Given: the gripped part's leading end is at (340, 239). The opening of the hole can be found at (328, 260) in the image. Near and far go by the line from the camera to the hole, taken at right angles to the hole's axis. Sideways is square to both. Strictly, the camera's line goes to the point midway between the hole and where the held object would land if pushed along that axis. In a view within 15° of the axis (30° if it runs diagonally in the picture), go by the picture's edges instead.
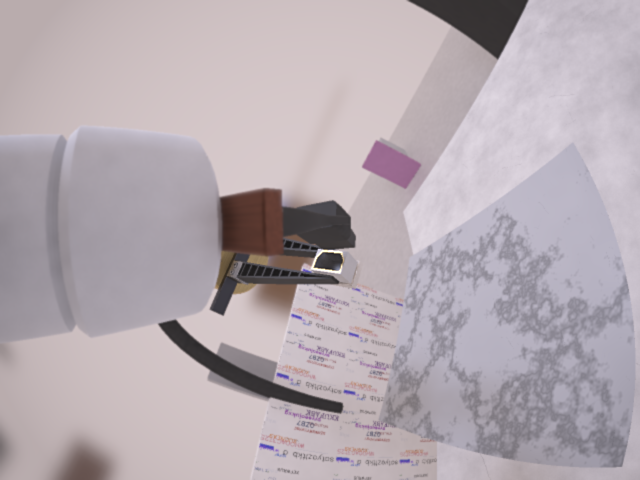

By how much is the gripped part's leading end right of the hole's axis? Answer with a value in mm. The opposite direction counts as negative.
+16

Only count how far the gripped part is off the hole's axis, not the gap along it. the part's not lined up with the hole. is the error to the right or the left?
to the right
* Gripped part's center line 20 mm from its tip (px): (326, 227)

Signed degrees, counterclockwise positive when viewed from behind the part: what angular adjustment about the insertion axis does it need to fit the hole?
-11

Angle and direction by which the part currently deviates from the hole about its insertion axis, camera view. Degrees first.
11° counterclockwise
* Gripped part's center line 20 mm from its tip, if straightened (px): (325, 222)
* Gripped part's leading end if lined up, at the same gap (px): (320, 252)
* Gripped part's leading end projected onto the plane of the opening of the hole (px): (347, 248)

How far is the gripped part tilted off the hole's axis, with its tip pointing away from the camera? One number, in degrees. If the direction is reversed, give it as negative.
+9
